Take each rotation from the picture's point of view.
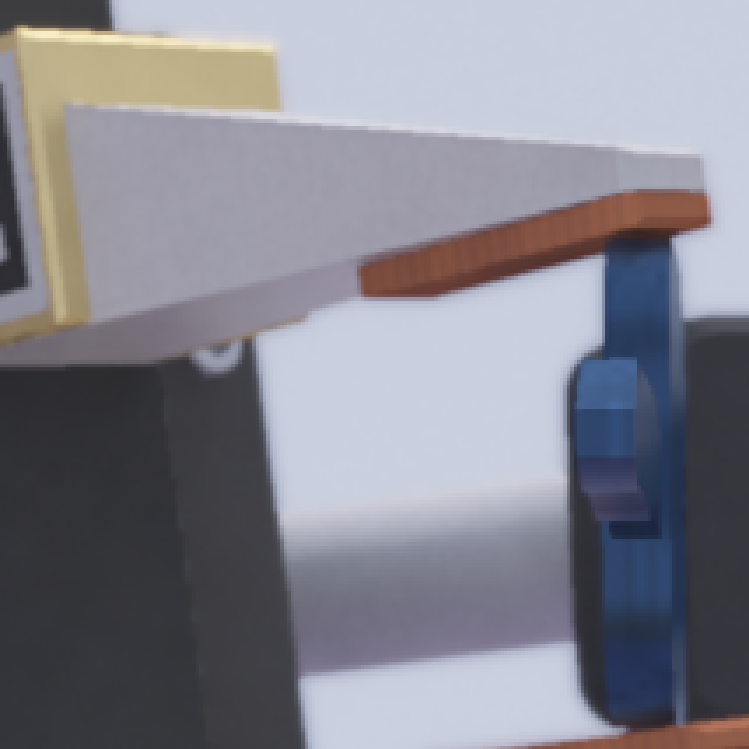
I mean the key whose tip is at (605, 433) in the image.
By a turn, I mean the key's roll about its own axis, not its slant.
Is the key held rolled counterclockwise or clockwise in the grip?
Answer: Clockwise
